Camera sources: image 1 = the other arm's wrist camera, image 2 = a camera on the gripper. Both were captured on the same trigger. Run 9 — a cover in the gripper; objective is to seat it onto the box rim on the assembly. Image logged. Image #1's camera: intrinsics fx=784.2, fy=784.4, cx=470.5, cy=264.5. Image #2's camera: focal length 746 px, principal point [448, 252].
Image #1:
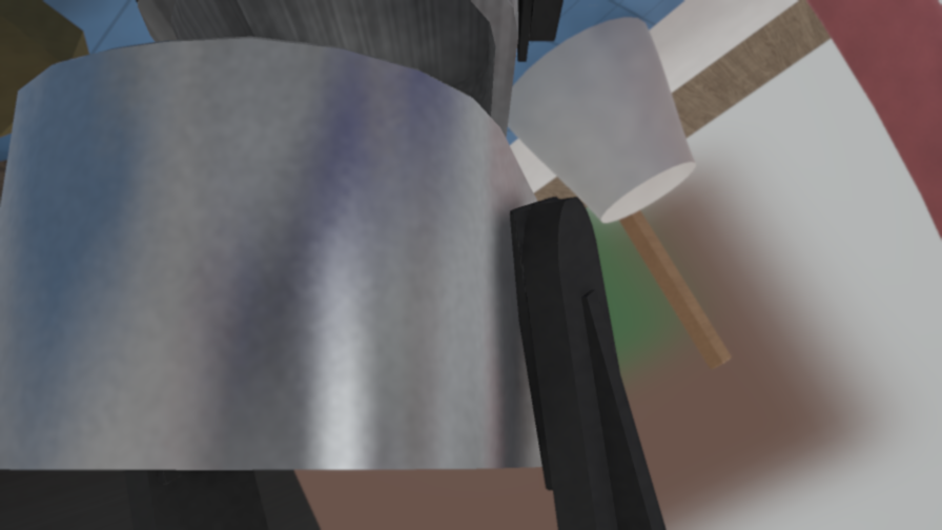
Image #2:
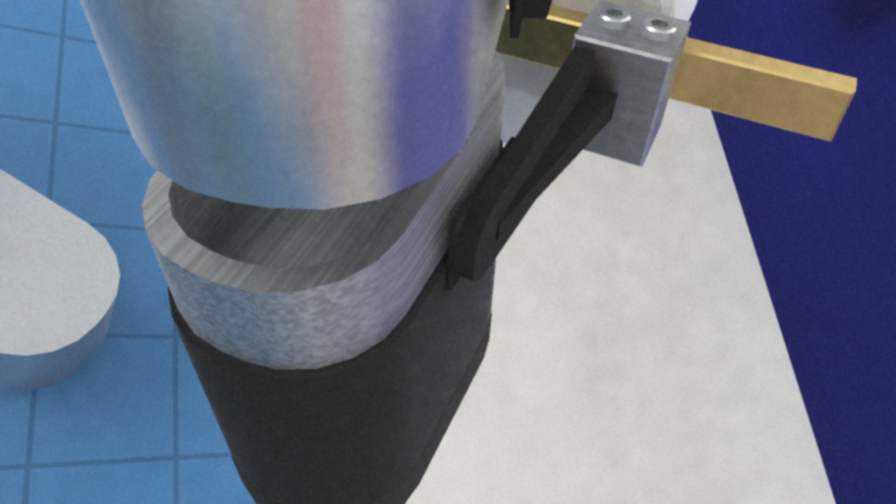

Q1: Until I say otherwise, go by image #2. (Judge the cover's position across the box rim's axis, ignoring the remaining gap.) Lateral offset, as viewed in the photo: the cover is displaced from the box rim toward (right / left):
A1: Right
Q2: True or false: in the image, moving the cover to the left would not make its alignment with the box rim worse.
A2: True
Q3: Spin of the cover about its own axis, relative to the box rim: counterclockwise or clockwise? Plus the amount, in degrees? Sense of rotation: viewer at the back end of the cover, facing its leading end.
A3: 14° counterclockwise
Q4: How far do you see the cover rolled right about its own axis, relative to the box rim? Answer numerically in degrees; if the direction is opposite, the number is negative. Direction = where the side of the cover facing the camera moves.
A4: 14
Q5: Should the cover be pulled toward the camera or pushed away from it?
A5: pulled
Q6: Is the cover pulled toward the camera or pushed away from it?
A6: pushed
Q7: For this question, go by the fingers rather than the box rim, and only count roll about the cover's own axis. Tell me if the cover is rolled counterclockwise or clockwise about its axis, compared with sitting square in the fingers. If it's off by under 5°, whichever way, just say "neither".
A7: clockwise
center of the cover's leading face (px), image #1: [343, 203]
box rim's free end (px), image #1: [356, 107]
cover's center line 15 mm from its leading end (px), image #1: [337, 357]
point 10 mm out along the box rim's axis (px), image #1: [353, 197]
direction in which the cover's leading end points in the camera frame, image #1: [0.00, -0.97, 0.24]
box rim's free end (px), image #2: [341, 124]
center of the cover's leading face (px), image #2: [344, 29]
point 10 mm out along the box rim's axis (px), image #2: [333, 58]
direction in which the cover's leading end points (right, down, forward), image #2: [-0.01, 0.67, 0.74]
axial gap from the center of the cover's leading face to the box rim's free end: 11.9 mm
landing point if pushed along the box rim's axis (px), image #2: [352, 108]
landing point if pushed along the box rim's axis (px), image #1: [348, 92]
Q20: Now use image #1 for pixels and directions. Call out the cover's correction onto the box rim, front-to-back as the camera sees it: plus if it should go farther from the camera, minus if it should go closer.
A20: +3.4 mm
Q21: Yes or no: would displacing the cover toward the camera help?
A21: No
